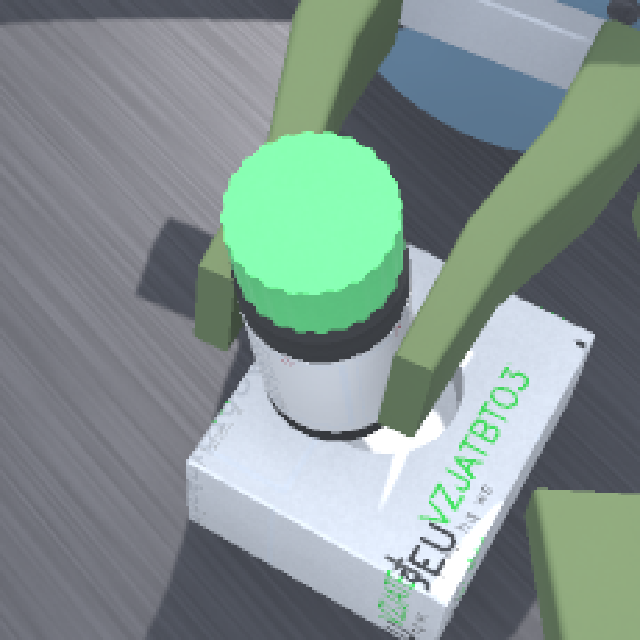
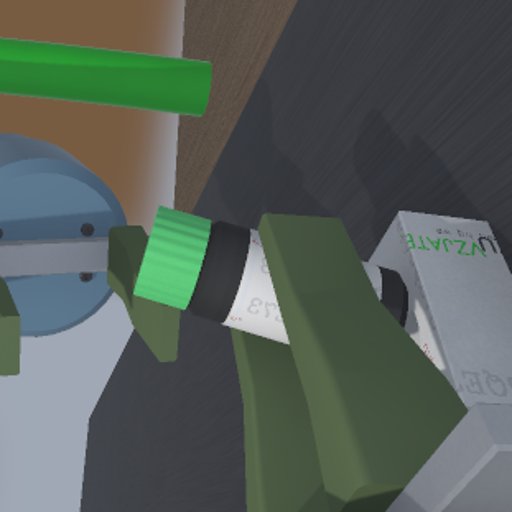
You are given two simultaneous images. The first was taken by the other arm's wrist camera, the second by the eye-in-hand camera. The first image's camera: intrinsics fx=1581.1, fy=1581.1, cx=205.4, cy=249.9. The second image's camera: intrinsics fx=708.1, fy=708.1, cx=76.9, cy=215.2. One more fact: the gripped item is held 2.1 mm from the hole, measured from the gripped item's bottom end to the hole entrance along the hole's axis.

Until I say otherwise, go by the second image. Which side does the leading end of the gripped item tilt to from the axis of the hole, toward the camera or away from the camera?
toward

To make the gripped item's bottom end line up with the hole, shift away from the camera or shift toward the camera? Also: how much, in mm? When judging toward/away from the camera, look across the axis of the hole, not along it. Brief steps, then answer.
The second image: leading end at (389, 321), hole at (392, 350)
The first image: leading end at (339, 373), hole at (381, 378)
Let g be the gap along the axis, d the offset away from the second image's camera, and s the offset downward in the second image
s ≈ -6.1 mm
In the second image it looks 1.0 mm out along the axis: 0.9 g + 0.43 d + 0.01 s = 1.0
In the first image it looks -0.3 mm out along the axis: 0.48 g - 0.74 d + 0.48 s = -0.3
Solving: g = 2.2 mm, d = -2.1 mm
Answer: away, 2.1 mm

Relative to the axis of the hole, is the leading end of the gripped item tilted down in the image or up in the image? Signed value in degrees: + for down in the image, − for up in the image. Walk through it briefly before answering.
Leading end at (389, 321)
50 mm back along its center line: (168, 256)
If it were straight, that would be at (163, 293)
The difference has a component of 38.2 px up in the image
At about 4.5 px/mm, that's 38.2 / 4.5 = 8.5 mm
Its rear end leans asin(8.5 / 50) = 10° that way, so its leading end points down in the image
Answer: 10

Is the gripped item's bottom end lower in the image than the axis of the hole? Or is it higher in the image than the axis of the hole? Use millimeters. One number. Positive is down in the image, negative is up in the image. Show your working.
Leading end at (389, 321), hole at (392, 350)
Gap along the axis ≈ 2.1 mm
Pushed straight in, it lands at (399, 322)
Its miss has a component of 27.9 px up in the image
Scale that way ≈ 4.57 px/mm
Offset = 27.9 / 4.57 = 6.1 mm
Answer: -6.1

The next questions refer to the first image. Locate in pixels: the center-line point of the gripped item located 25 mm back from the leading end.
(327, 309)

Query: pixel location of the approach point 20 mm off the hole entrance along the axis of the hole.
(393, 310)

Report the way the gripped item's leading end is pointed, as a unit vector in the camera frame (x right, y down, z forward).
[0.14, 0.41, 0.90]

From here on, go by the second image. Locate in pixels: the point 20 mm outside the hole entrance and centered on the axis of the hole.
(303, 339)

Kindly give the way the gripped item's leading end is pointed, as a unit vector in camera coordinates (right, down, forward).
[0.95, 0.28, -0.10]

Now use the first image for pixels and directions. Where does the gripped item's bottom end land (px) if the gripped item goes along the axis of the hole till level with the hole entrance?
(338, 380)

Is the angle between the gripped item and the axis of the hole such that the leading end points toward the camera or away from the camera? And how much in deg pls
away, 10 deg

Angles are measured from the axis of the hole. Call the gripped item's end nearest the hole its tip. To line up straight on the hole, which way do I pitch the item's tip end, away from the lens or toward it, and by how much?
Toward the lens, 10°
